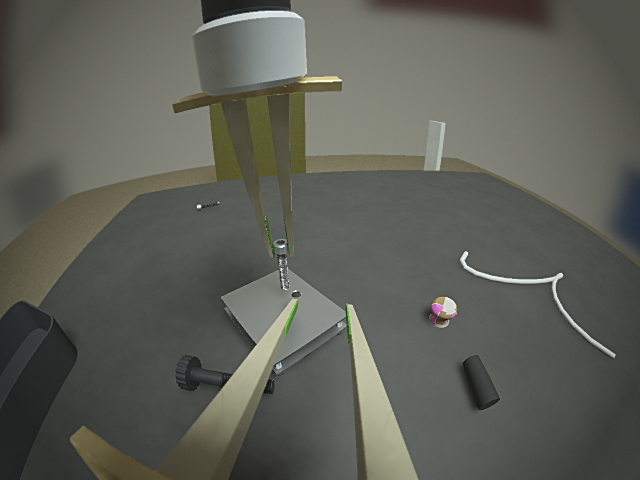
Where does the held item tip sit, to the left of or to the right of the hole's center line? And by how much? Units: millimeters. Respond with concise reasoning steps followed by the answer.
Bottom at [285, 287], hole at [296, 294]
Gap along the axis ≈ 11.6 mm
Pushed straight in, it lands at [286, 297]
Its miss has a component of 10.2 px to the left
Scale that way ≈ 1.1 px/mm
Offset = 10.2 / 1.1 = 9.3 mm
Answer: left, 9.3 mm
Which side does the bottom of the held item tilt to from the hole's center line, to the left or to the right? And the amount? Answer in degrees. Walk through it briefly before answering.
Bottom at [285, 287]
30 mm back along its center line: [282, 259]
If it were straight, that would be at [282, 259]
The difference has a component of 0.0 px to the left
At about 1.23 px/mm, that's 0.0 / 1.23 = 0.0 mm
Its tail end leans asin(0.0 / 30) = 0° that way
Answer: 0 degrees
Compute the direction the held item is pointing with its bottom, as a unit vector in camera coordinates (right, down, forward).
[0.00, 0.86, 0.50]
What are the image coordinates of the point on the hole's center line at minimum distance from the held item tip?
[295, 284]
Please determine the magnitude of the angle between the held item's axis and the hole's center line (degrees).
0 degrees
